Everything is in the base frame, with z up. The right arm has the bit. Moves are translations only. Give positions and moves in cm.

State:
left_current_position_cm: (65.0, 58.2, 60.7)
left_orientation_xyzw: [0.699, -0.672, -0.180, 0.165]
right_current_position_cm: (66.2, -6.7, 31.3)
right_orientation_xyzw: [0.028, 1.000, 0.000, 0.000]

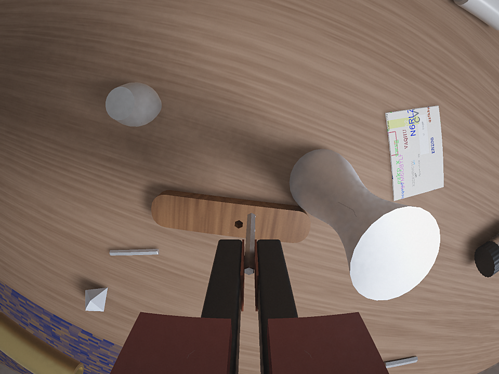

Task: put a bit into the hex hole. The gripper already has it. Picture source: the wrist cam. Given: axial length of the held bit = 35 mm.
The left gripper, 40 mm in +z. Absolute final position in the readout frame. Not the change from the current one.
(65.0, 58.2, 64.7)
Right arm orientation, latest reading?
[0.028, 1.000, 0.000, 0.000]
